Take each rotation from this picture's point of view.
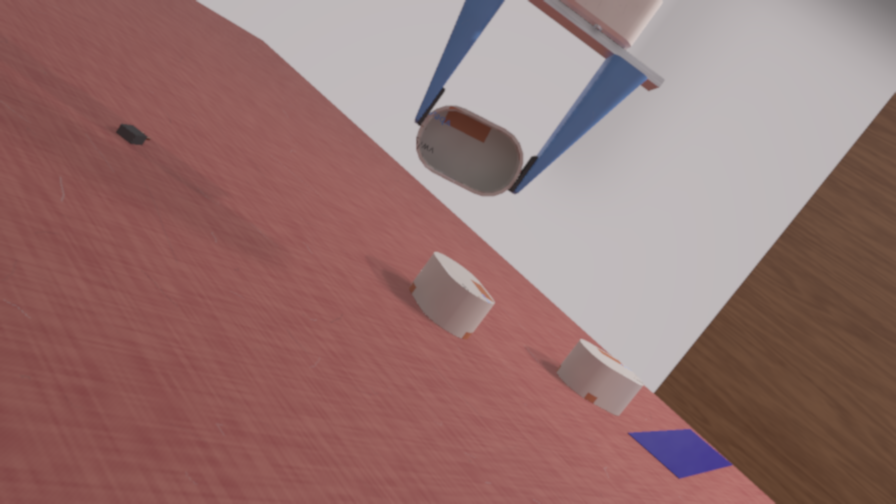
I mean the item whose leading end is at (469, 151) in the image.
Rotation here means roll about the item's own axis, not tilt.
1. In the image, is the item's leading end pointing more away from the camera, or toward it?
toward
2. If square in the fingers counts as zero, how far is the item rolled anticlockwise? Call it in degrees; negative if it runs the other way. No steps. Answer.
9
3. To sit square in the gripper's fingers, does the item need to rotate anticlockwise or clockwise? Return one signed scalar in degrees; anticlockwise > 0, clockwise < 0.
-9
